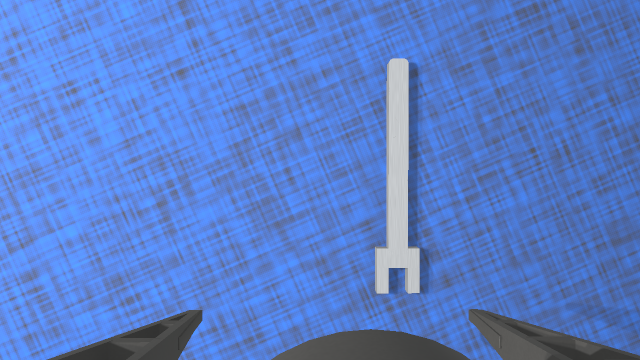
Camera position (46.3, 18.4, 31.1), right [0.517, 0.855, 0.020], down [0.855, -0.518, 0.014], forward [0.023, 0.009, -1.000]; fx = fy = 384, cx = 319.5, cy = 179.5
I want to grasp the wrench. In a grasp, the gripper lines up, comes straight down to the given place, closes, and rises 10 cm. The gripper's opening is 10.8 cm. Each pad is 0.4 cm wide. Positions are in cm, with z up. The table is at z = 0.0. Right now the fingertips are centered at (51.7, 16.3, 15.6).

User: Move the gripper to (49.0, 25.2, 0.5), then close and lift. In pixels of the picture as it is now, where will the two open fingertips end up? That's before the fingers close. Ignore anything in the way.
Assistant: (334, 158) and (469, 159)

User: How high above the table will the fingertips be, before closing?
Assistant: 0.5 cm

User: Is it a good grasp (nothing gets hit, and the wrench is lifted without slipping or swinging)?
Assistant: Yes

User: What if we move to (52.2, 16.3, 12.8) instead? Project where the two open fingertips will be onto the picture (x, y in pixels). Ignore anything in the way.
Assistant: (224, 302) and (450, 302)

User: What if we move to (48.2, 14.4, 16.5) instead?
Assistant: (103, 270) and (388, 270)

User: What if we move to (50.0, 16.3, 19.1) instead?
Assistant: (140, 308) and (485, 308)

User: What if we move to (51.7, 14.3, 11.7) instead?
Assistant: (191, 307) and (405, 306)
